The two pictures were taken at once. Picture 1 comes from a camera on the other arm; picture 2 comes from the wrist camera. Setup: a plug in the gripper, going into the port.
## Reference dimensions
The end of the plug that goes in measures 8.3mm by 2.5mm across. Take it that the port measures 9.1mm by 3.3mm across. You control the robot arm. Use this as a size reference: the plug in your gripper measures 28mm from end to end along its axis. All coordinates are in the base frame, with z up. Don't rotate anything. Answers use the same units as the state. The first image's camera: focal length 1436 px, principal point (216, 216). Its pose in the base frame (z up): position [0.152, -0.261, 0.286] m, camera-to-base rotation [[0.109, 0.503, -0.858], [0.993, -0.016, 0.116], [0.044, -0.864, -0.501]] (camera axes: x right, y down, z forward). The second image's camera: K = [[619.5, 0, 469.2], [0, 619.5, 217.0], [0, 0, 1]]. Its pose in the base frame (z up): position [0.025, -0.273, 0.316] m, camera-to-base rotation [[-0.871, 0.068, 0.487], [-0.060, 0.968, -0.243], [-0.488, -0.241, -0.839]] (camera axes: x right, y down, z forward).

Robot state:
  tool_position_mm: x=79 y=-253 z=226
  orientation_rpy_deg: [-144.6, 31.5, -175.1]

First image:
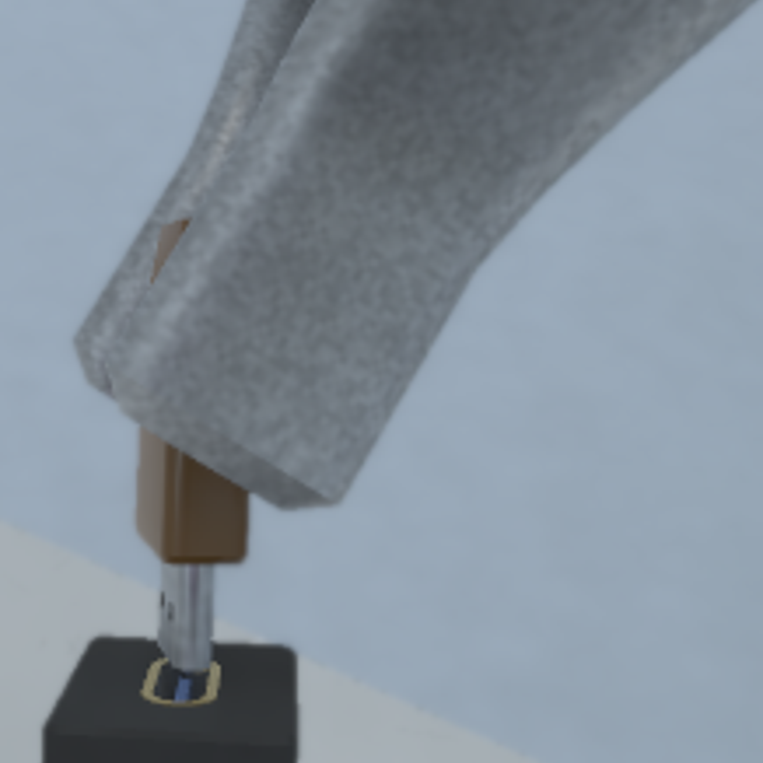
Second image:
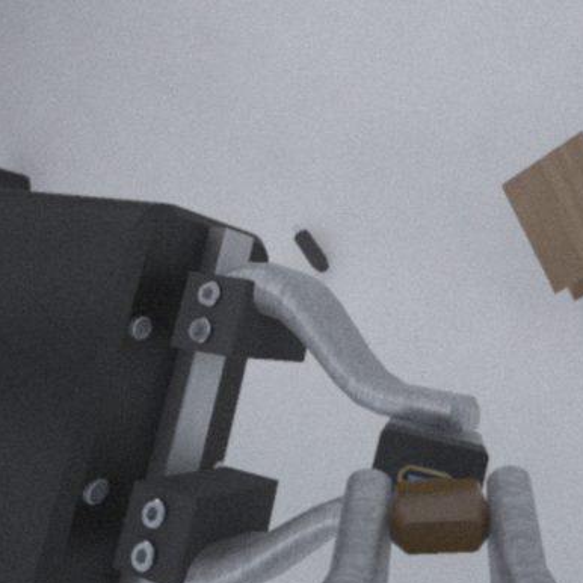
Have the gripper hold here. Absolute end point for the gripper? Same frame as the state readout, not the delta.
x=79 y=-253 z=226

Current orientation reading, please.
[-144.6, 31.5, -175.1]

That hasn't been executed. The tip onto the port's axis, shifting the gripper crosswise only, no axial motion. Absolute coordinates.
x=81 y=-253 z=227
